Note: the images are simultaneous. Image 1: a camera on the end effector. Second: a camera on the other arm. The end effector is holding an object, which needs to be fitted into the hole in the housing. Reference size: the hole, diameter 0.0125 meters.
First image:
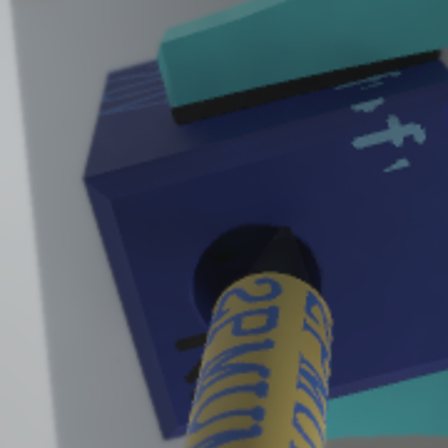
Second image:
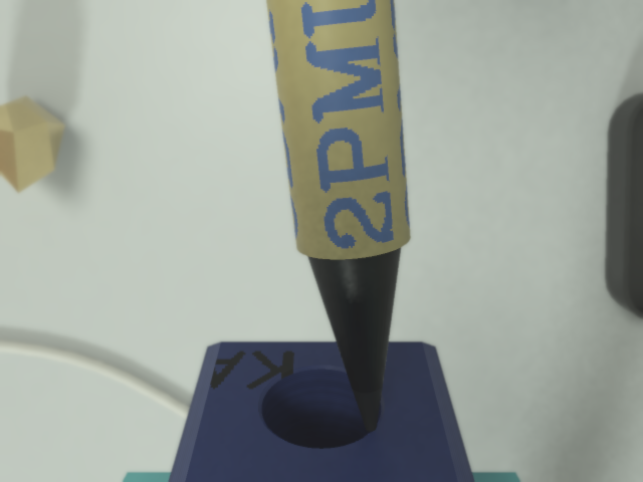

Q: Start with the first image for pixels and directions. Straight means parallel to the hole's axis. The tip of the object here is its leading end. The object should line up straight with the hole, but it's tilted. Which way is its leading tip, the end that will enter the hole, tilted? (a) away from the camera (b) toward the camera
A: b

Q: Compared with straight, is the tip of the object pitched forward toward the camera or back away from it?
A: The tip is pitched forward toward the camera.

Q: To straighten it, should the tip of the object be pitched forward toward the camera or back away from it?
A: The tip should be pitched back away from the camera.

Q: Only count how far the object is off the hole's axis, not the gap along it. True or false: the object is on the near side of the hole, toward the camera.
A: True

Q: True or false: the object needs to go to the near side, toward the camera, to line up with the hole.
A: False

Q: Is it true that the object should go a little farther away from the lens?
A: Yes

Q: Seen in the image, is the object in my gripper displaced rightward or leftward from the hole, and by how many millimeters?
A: Rightward, 3.7 mm

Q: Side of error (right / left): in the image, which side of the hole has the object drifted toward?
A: Right

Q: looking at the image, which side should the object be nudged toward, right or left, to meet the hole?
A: left

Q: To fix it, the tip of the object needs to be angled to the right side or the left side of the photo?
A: It needs to be angled to the left side.

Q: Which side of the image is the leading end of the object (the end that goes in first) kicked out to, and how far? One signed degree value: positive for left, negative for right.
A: -8°

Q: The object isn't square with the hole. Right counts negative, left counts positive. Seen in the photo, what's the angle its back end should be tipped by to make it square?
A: -8°
